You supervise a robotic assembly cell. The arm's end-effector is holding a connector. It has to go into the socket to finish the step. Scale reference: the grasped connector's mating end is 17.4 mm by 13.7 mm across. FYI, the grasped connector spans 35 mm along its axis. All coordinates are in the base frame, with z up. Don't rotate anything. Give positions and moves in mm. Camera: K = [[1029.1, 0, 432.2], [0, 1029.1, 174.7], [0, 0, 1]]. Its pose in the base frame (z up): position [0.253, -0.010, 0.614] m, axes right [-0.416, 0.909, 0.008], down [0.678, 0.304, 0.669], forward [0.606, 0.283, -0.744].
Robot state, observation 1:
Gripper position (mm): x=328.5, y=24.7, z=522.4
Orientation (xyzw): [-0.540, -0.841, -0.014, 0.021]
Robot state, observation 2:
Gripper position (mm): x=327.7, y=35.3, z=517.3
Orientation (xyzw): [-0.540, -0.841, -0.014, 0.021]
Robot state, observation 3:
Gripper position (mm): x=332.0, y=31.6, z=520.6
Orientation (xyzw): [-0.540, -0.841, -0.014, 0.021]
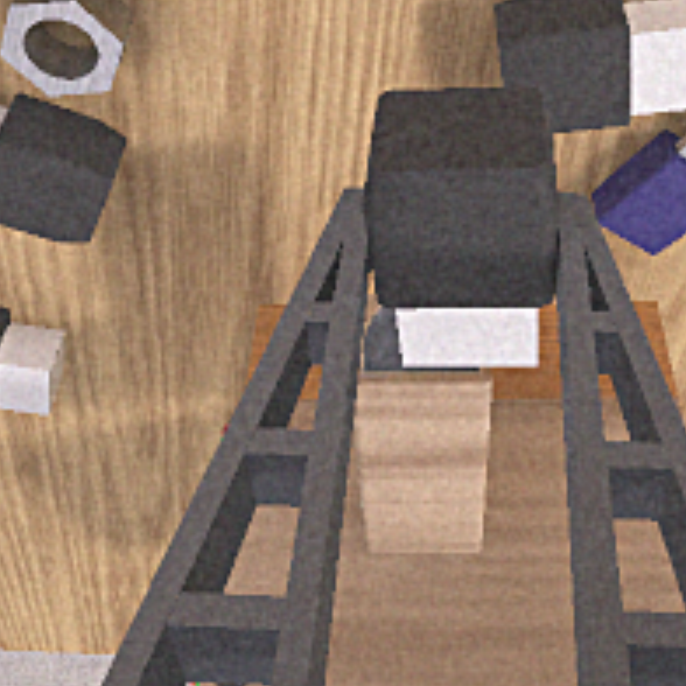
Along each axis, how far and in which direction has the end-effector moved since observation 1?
x=3.5, y=6.9, z=-1.8
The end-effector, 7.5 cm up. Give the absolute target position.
x=332.0, y=31.6, z=595.6
